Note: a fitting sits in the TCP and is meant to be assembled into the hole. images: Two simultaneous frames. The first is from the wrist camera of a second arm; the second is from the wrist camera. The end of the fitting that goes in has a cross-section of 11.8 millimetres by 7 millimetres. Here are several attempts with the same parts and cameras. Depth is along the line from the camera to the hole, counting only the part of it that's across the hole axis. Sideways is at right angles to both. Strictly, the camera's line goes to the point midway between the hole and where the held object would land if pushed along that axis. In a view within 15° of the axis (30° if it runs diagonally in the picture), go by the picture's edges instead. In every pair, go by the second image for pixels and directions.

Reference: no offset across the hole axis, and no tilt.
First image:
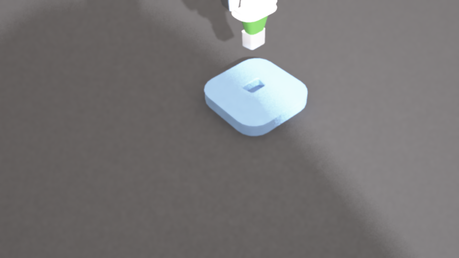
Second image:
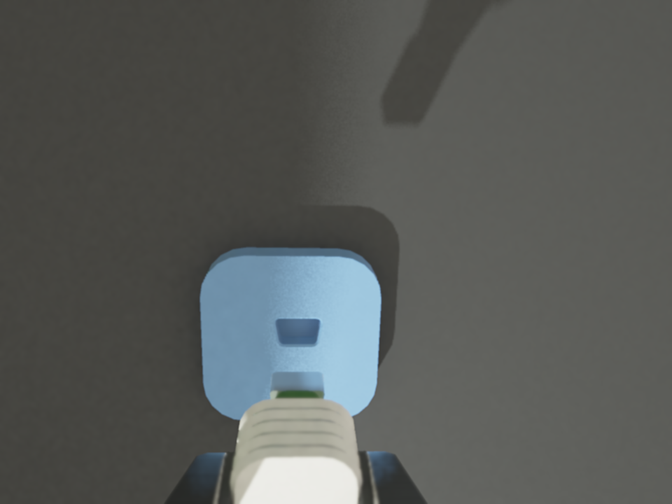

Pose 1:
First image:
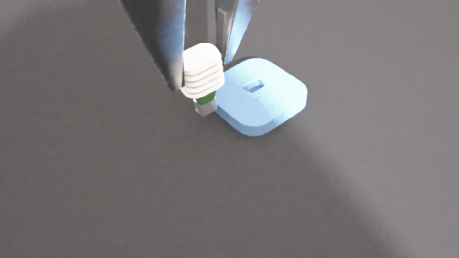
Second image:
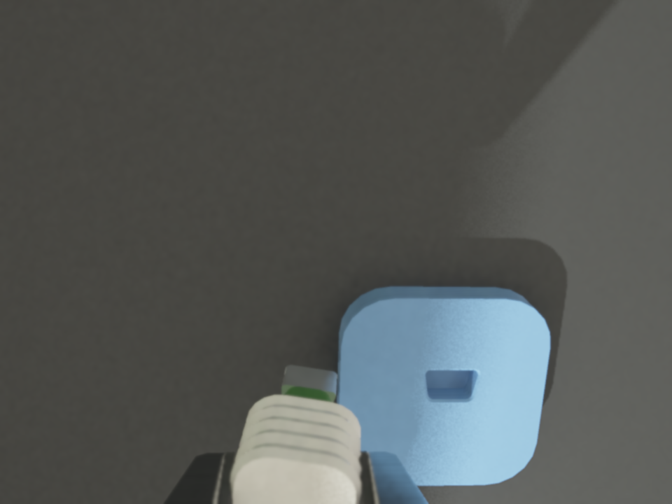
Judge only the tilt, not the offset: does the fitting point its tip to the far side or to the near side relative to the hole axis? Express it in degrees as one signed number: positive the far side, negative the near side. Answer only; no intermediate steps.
-1

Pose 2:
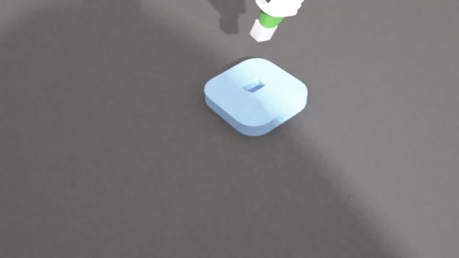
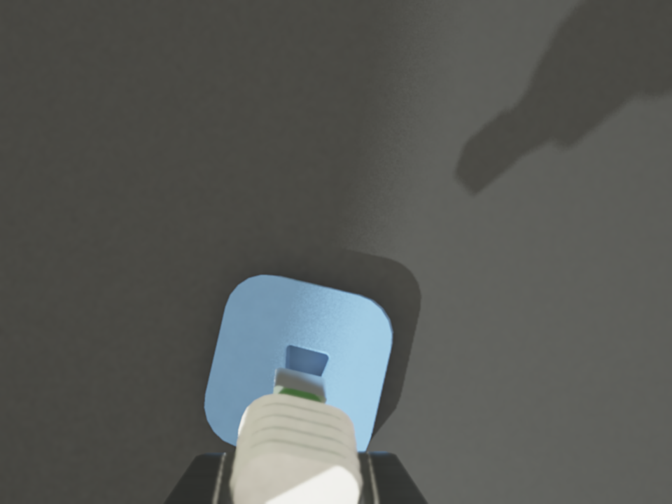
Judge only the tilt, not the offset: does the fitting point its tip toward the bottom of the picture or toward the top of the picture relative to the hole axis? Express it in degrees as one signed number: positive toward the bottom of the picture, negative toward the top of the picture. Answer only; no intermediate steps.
-20

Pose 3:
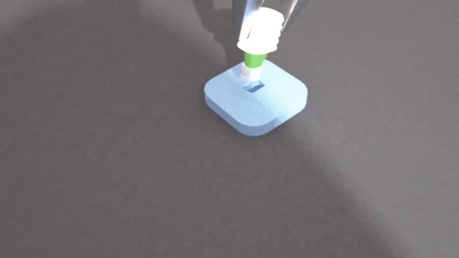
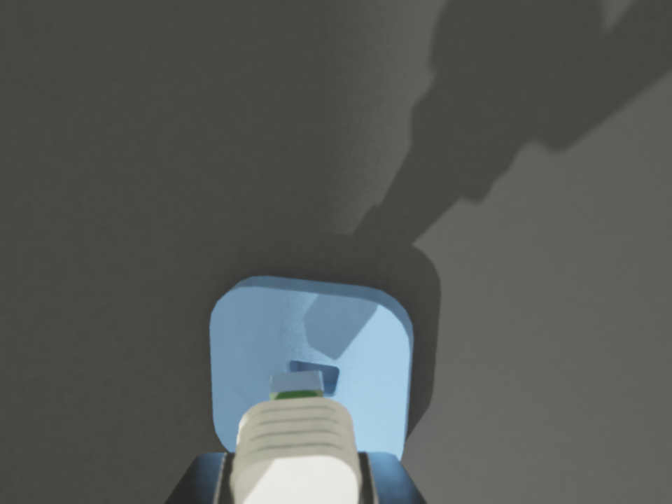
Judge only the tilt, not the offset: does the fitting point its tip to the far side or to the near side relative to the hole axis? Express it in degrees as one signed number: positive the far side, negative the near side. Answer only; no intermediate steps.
8

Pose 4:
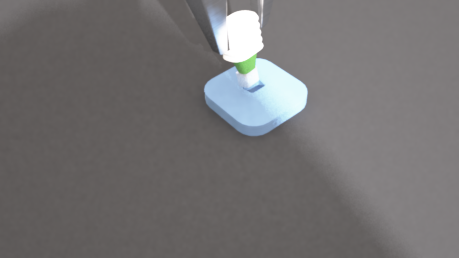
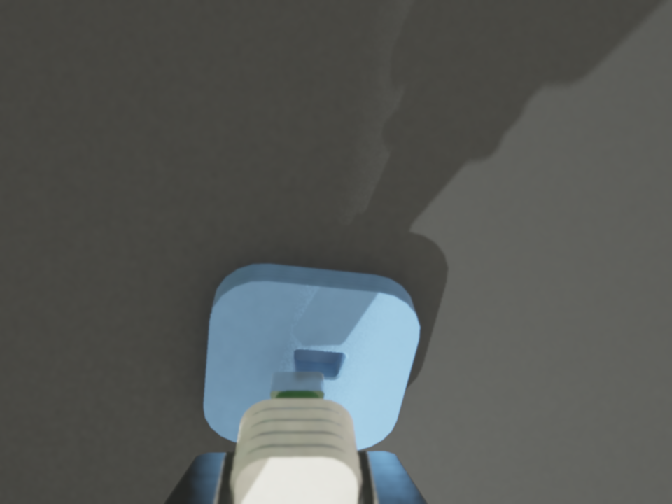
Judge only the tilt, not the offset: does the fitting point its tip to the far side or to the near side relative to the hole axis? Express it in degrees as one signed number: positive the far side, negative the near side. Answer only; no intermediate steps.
12

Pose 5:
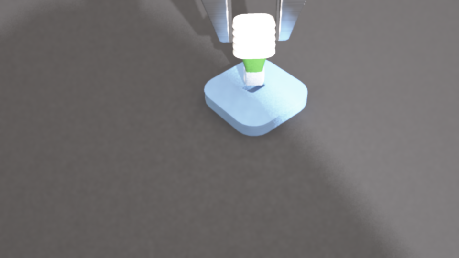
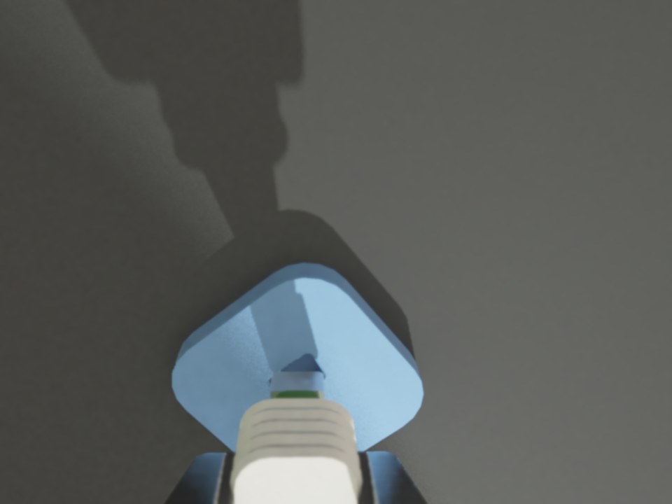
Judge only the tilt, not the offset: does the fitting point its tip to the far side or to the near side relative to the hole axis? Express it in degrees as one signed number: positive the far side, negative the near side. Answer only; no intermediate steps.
8
